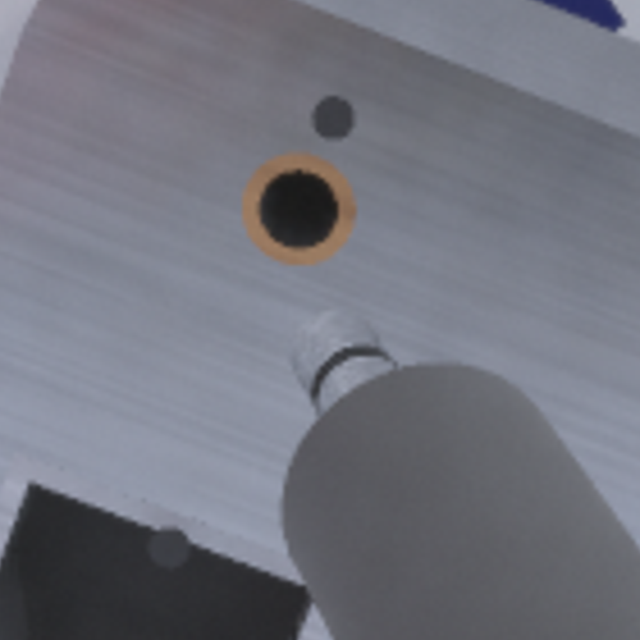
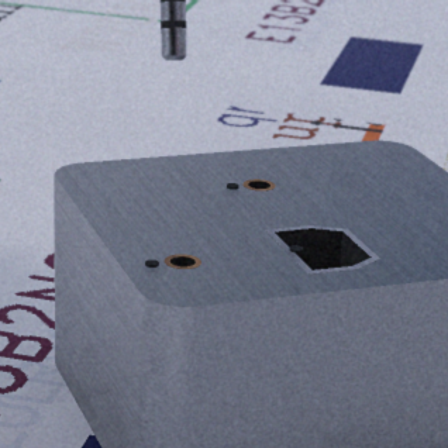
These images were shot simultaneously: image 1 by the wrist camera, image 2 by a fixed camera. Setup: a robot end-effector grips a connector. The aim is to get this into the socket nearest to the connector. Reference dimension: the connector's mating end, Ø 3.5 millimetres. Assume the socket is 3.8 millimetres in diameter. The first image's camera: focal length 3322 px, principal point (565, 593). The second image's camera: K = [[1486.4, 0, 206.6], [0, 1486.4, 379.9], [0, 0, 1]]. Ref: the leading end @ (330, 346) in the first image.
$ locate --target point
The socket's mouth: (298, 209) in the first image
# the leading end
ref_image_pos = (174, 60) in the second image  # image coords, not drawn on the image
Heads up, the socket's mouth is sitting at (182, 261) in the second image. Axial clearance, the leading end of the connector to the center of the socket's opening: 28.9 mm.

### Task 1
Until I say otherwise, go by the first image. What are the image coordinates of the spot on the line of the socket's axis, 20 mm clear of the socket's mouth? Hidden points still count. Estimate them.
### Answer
(261, 298)

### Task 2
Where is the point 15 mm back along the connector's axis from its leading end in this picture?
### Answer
(431, 509)

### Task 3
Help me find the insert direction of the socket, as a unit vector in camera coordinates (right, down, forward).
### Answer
[0.00, -0.29, 0.96]

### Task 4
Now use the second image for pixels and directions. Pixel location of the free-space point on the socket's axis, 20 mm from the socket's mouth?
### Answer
(188, 129)

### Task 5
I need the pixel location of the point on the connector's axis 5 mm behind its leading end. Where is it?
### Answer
(173, 22)

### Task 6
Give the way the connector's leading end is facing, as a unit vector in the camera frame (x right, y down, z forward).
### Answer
[0.02, 0.99, 0.14]

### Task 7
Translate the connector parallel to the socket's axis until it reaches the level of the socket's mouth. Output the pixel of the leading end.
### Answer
(167, 254)

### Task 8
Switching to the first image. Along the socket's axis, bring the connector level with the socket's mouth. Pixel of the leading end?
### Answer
(372, 209)

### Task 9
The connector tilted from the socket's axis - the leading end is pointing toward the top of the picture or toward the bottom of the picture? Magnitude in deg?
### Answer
10° up

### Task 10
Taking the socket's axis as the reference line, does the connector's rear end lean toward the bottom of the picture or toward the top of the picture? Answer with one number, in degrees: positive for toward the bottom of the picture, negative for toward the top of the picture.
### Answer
10

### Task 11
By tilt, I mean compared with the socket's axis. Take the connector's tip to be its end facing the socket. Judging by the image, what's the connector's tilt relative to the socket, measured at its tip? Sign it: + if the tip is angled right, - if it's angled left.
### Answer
-17°

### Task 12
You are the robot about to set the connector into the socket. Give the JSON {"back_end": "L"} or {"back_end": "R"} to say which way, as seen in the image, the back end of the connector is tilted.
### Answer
{"back_end": "R"}

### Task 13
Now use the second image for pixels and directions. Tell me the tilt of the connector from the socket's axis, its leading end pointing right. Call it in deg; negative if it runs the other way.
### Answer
4

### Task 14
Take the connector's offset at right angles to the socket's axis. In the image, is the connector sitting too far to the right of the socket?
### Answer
No

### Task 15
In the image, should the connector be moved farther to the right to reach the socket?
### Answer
Yes
